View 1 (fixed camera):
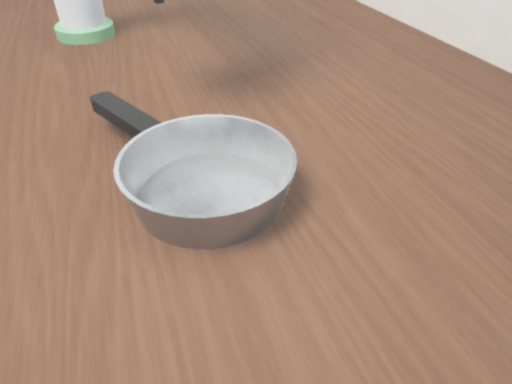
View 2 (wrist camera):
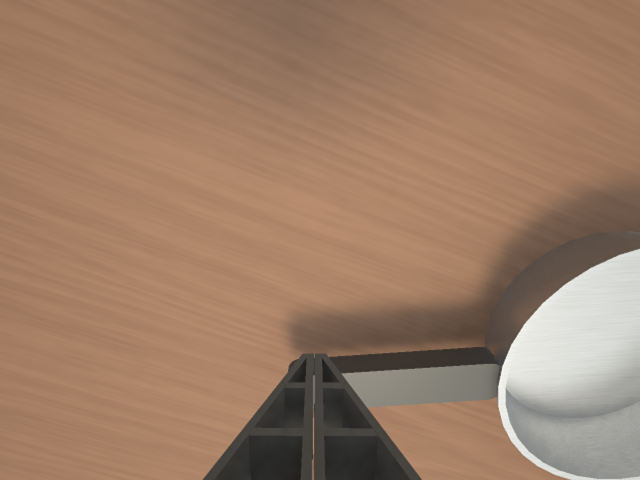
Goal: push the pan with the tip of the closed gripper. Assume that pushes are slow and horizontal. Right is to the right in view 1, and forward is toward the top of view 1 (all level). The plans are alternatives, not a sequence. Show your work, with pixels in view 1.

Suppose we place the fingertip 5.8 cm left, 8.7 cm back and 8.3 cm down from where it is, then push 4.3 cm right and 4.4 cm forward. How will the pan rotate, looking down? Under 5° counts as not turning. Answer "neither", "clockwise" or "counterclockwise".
Center of mass: (202, 178)
Path: (93, 121) to (149, 100)
Looking along the push, its line passes 12.6 cm left of the center of mass.
Pushing on the left turns it clockwise.
Answer: clockwise

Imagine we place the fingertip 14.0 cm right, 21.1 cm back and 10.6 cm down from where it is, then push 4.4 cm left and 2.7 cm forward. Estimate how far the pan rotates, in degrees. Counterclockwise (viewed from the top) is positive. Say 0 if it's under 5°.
Center of mass: (202, 178)
Path: (315, 231) to (256, 207)
The line of the push goes through the center of mass.
That leaves almost no lever to turn it.
Answer: 0

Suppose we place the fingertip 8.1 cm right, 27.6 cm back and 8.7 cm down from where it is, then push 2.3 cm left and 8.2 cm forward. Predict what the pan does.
Center of mass: (202, 178)
Path: (231, 285) to (205, 196)
Looking along the push, its line passes 0.3 cm left of the center of mass.
That leaves almost no lever to turn it.
Answer: It slides along with almost no turn.
